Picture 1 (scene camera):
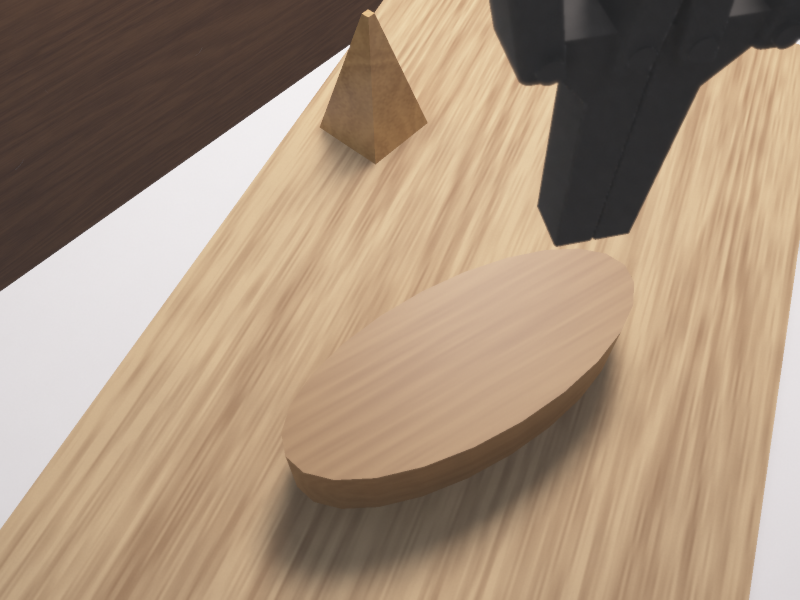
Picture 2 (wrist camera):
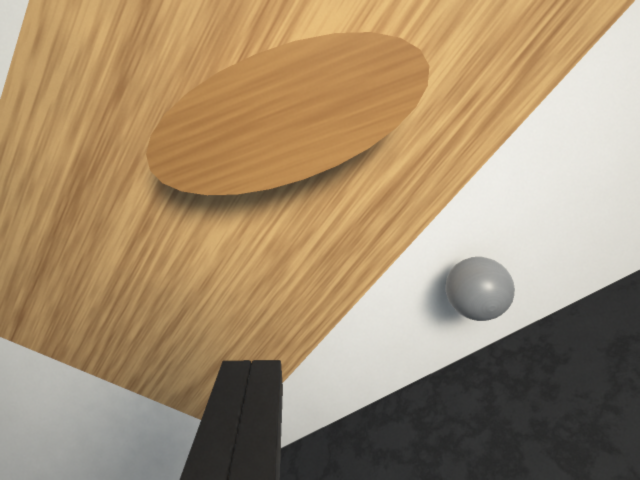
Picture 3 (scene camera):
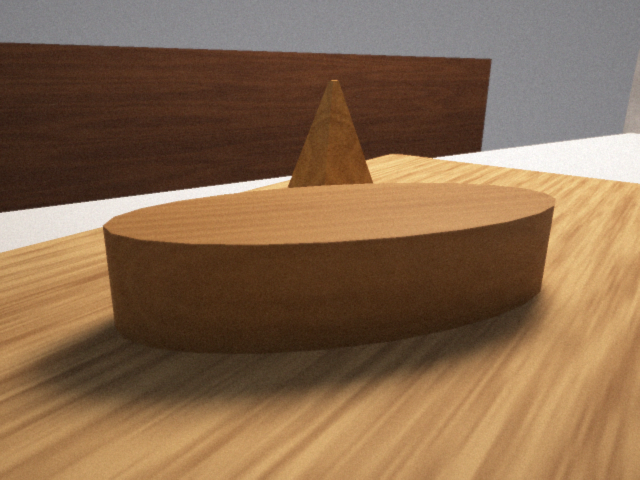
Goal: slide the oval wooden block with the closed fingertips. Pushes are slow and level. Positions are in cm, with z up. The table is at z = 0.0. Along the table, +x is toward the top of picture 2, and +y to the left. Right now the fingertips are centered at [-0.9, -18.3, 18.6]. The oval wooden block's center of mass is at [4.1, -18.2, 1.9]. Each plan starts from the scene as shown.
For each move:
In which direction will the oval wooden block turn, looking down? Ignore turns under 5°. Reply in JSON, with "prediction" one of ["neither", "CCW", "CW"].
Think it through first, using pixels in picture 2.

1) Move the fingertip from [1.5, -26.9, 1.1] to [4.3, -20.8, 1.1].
Center of mass: [283, 116]
Path: [410, 153] to [324, 111]
Looking along the push, its line passes 1.3 cm right of the center of mass.
Pushing on the right turns it counterclockwise.
Answer: {"prediction": "CCW"}

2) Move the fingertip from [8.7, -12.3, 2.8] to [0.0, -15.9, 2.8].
Center of mass: [283, 116]
Path: [173, 34] to [251, 181]
Looking along the push, its line passes 3.7 cm right of the center of mass.
Pushing on the right turns it counterclockwise.
Answer: {"prediction": "CCW"}

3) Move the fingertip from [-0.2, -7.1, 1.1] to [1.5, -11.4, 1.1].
Center of mass: [283, 116]
Path: [132, 176] to [188, 152]
Looking along the push, its line passes 0.1 cm left of the center of mass.
That leaves almost no lever to turn it.
Answer: {"prediction": "neither"}

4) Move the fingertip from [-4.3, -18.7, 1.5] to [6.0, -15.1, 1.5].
Center of mass: [283, 116]
Path: [296, 231] to [234, 84]
Looking along the push, its line passes 2.3 cm left of the center of mass.
Pushing on the left turns it clockwise.
Answer: {"prediction": "CW"}

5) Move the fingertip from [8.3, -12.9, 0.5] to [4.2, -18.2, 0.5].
Center of mass: [283, 116]
Path: [197, 43] to [285, 111]
Looking along the push, its line passes 0.1 cm left of the center of mass.
That leaves almost no lever to turn it.
Answer: {"prediction": "neither"}
